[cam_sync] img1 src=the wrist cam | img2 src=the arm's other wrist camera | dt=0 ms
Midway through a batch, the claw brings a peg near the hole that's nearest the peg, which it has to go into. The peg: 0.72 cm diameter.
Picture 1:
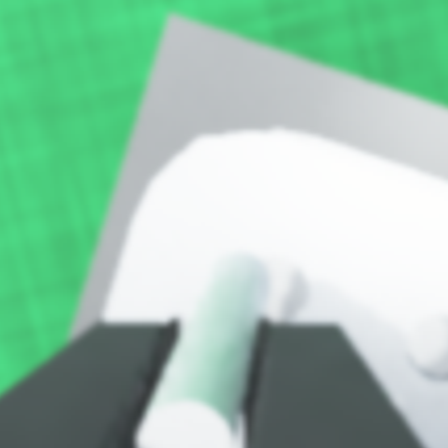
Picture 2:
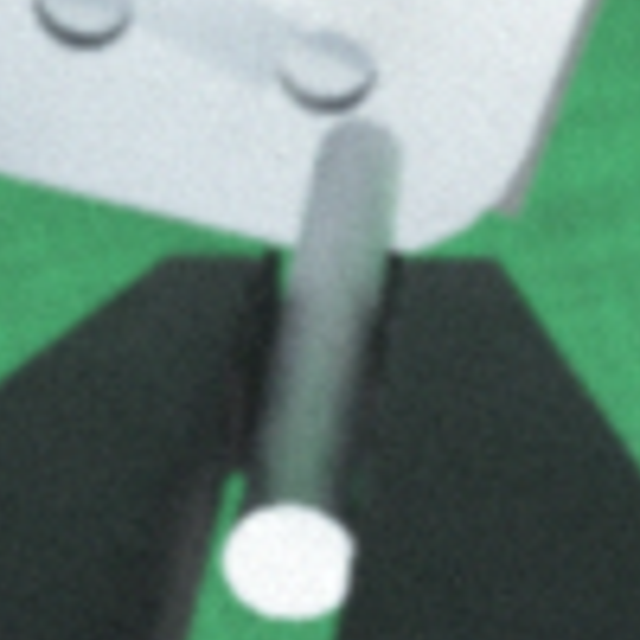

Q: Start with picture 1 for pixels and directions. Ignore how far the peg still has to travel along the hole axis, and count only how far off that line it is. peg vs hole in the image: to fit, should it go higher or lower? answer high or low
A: low
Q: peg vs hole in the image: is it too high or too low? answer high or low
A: high
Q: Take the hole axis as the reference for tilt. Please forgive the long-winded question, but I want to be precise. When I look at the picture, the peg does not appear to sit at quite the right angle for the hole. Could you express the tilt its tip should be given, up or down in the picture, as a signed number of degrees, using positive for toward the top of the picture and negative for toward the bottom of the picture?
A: -7°
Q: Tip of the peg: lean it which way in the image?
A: Right
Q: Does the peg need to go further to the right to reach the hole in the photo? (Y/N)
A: Y
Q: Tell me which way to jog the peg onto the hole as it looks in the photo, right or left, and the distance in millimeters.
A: Right, 2.7 millimeters
